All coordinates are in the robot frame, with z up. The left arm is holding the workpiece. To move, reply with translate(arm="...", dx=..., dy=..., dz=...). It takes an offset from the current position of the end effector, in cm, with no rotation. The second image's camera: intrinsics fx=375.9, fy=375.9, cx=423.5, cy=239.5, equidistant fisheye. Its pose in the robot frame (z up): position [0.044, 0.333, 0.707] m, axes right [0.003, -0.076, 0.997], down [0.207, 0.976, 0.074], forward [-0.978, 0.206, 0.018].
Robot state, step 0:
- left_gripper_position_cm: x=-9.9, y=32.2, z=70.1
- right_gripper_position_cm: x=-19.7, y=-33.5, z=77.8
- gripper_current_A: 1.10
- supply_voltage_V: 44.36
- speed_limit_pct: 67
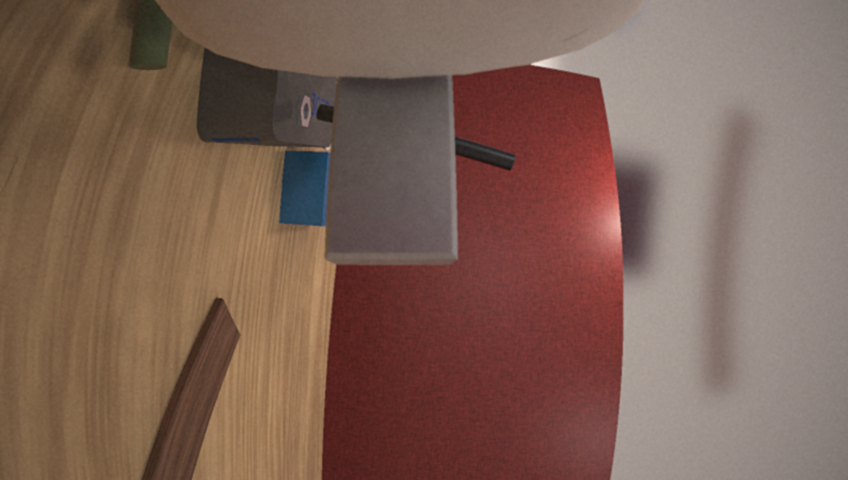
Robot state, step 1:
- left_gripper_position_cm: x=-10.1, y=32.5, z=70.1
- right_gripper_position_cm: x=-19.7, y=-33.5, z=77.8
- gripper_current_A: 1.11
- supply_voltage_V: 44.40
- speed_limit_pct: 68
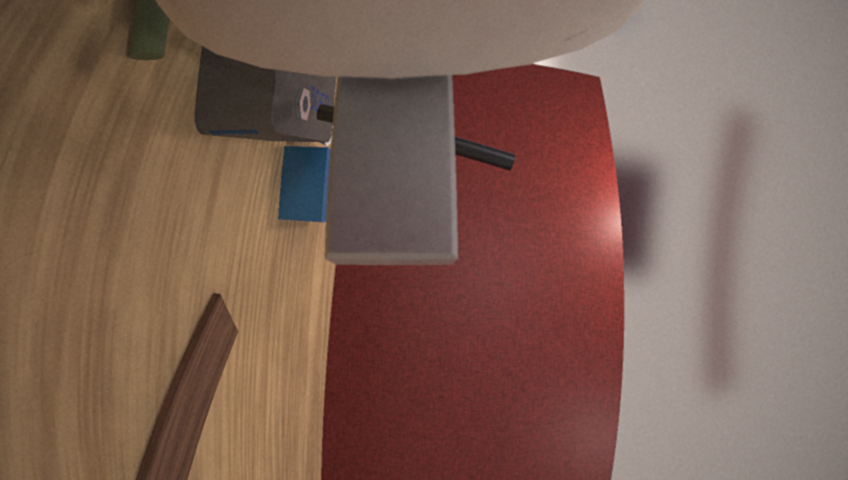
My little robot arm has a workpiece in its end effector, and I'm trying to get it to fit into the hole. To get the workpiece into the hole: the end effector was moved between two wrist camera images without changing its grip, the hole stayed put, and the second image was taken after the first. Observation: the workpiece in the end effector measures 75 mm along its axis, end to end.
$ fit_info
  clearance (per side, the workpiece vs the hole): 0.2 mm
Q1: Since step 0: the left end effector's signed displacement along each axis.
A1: x=-0.2, y=0.3, z=0.0
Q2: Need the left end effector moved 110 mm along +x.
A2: translate(arm="left", dx=11.0, dy=0.0, dz=0.0)
